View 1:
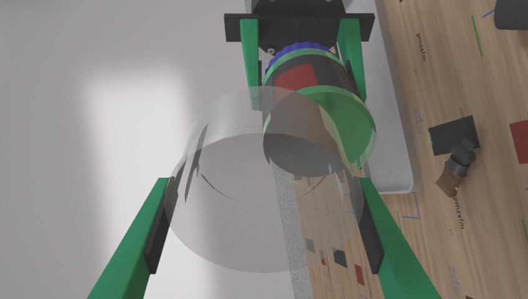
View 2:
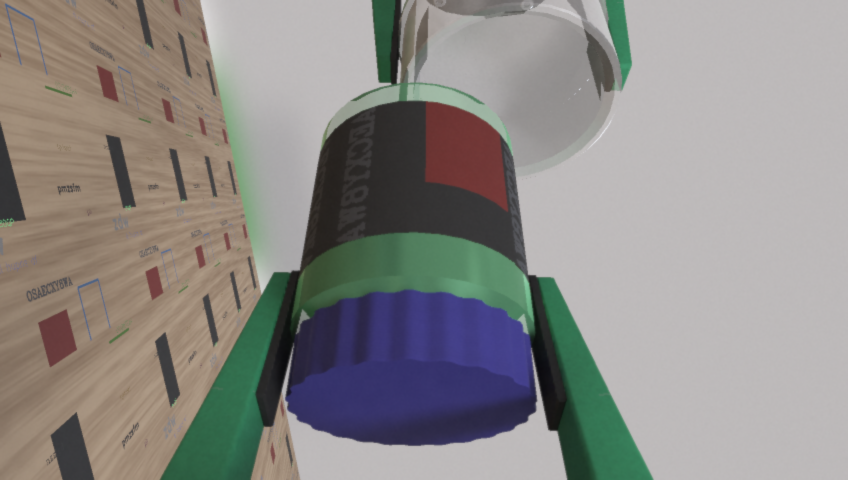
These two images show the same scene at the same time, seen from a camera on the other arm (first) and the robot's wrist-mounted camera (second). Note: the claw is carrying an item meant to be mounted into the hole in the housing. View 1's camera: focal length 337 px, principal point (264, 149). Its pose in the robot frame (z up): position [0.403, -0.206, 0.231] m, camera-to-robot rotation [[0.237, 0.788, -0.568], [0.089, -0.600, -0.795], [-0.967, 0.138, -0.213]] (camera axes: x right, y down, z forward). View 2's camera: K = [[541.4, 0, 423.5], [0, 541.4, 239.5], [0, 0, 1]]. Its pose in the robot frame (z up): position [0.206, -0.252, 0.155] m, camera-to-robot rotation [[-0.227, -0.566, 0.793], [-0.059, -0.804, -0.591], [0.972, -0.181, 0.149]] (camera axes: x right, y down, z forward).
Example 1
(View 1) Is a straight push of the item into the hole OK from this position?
No. Shift the item 22.3 mm left and 8.8 mm towards the camera. Then slide it straight in.
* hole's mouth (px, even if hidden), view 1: (264, 154)
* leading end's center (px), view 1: (319, 146)
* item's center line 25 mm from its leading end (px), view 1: (312, 116)
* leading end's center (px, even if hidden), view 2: (416, 155)
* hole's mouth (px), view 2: (507, 107)
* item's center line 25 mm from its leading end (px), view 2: (415, 233)
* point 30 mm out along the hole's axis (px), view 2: (517, 192)
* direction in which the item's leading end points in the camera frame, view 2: [0.01, -0.81, 0.59]
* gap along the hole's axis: 13.2 mm
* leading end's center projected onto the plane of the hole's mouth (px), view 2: (418, 120)
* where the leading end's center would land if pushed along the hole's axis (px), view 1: (324, 166)
